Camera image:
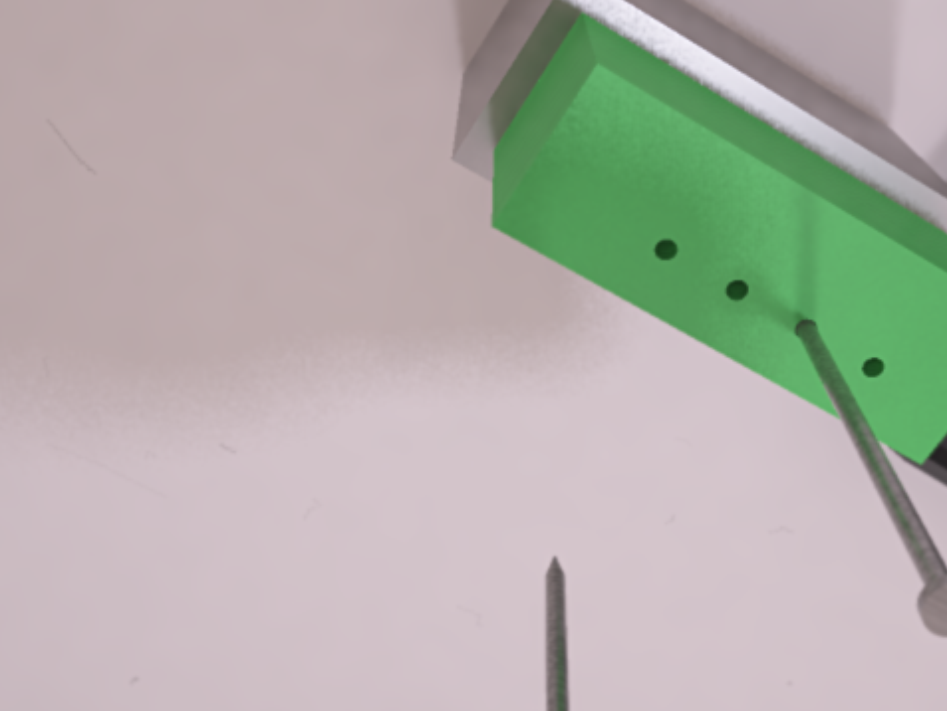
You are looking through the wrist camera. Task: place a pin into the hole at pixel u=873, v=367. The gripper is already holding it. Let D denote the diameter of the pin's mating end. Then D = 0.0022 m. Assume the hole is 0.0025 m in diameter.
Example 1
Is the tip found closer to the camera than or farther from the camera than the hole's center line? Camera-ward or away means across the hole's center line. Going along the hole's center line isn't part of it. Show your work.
Tip at (554, 556), hole at (873, 367)
Gap along the axis ≈ 8.0 mm
Pushed straight in, it lands at (551, 509)
Its miss has a component of 49.3 px farther from the camera
Scale that way ≈ 7.68 px/mm
Offset = 49.3 / 7.68 = 6.4 mm
Final answer: Farther
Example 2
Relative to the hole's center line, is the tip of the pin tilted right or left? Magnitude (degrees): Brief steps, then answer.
Tip at (554, 556)
10 mm back along its center line: (556, 624)
If it were straight, that would be at (559, 624)
The difference has a component of 2.8 px left
At about 10.06 px/mm, that's 2.8 / 10.06 = 0.3 mm
Its rear end leans asin(0.3 / 10) = 2° that way, so its tip points right
Final answer: Right, 2°
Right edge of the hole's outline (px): (884, 364)
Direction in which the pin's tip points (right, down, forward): [-0.01, -0.30, 0.95]
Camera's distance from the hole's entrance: 13.3 cm
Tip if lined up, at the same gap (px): (896, 407)
